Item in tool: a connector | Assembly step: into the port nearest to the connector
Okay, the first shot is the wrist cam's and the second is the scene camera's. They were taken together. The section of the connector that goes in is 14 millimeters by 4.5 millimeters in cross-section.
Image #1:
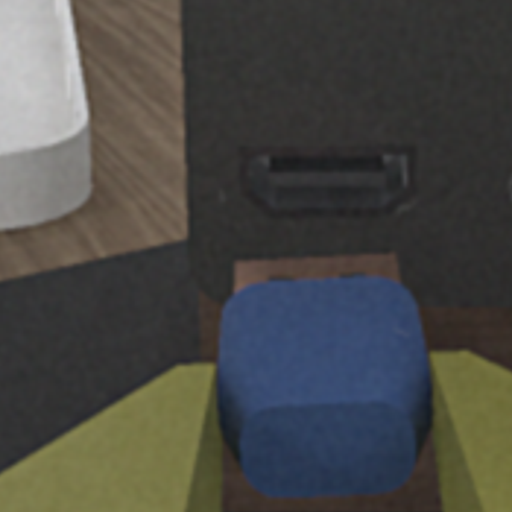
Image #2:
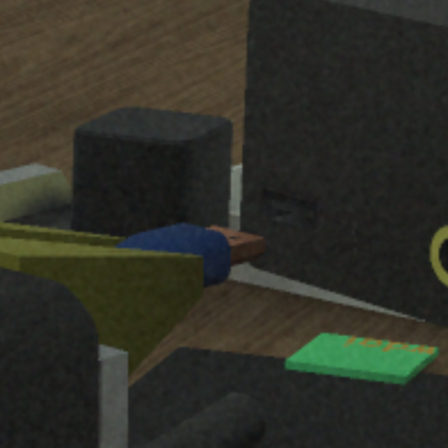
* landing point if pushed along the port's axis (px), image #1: (313, 228)
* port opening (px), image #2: (289, 209)
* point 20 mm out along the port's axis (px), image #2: (209, 229)
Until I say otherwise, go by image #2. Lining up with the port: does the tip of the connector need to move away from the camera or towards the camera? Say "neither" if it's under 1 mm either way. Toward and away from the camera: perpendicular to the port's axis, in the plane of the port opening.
towards
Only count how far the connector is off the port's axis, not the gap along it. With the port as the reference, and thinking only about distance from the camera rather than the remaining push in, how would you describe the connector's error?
Further from the camera than the target
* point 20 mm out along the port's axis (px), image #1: (336, 277)
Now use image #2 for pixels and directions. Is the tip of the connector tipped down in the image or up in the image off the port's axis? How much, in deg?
0 degrees
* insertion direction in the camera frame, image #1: [0.03, -0.24, 0.97]
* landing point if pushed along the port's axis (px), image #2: (283, 232)
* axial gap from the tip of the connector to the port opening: 11 mm
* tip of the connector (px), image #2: (240, 243)
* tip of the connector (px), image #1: (316, 279)
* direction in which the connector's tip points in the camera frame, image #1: [0.03, -0.24, 0.97]
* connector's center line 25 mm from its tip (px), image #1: (326, 437)
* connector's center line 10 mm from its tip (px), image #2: (199, 253)
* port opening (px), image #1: (328, 182)
